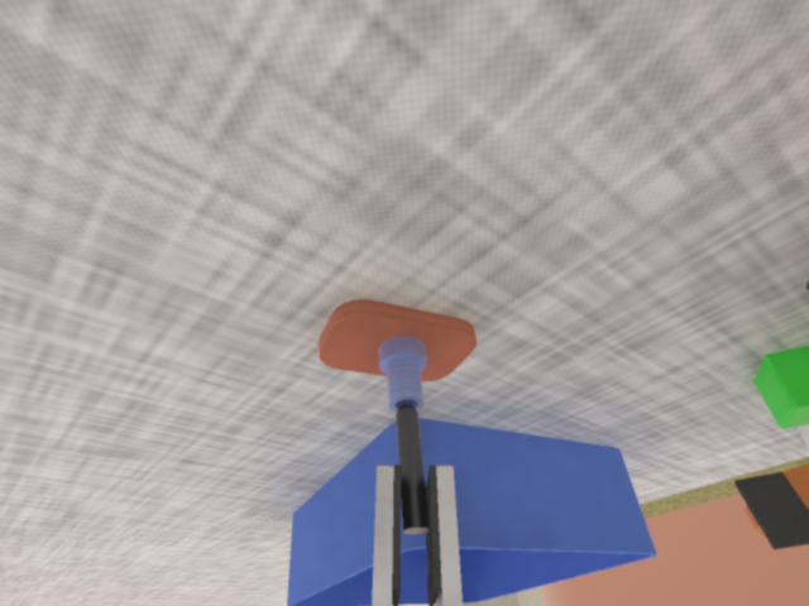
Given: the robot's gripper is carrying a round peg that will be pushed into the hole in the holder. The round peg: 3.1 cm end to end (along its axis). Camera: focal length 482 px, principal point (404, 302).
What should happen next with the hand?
It's lined up and straight, so guide it straight in.
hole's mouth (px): (406, 404)
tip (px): (406, 405)
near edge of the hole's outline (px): (406, 399)
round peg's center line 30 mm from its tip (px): (416, 525)
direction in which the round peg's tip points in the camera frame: [-0.07, -0.79, 0.61]
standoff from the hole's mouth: 0.2 mm
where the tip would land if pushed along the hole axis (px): (406, 404)
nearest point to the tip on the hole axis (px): (406, 405)
